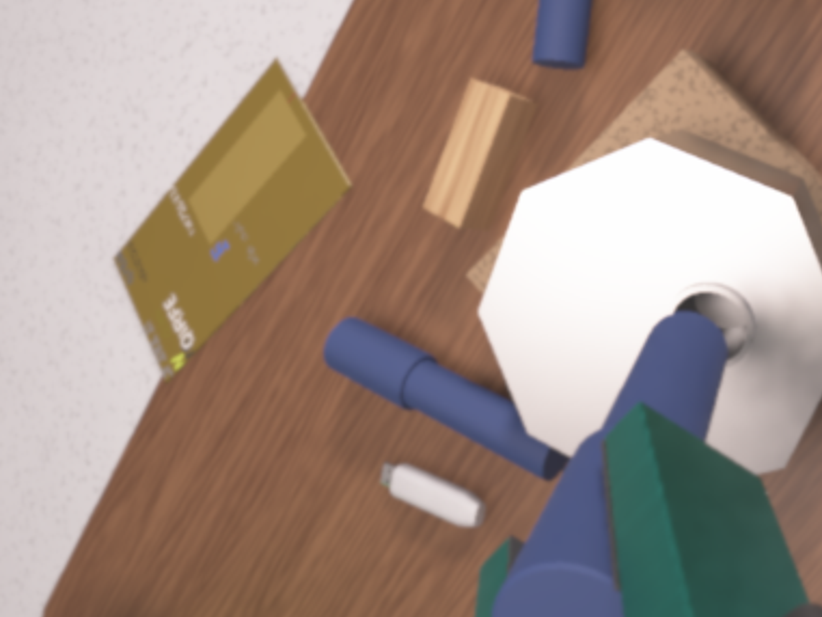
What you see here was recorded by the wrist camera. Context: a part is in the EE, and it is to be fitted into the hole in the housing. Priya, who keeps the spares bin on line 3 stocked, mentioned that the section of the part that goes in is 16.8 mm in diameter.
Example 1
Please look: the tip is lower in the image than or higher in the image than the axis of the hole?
higher
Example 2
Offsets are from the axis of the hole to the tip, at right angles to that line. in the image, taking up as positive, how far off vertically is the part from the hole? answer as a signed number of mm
+0.8 mm
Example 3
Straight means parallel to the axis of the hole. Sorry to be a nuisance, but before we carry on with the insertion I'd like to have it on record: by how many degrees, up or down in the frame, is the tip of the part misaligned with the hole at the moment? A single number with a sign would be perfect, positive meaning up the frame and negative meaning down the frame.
+4.5°
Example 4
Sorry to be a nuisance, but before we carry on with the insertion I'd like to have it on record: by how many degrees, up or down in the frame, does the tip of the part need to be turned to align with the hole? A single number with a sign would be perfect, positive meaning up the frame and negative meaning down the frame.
-4.5°
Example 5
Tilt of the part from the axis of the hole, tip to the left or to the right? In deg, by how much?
left, 2.8°
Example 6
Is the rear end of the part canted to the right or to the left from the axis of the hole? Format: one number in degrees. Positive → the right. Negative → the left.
2.8
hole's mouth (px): (707, 328)
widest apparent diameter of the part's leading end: 83 px
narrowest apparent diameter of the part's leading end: 74 px
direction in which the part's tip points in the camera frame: [0.35, -0.24, 0.90]
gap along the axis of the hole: 20.8 mm
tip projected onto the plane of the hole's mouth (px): (703, 324)
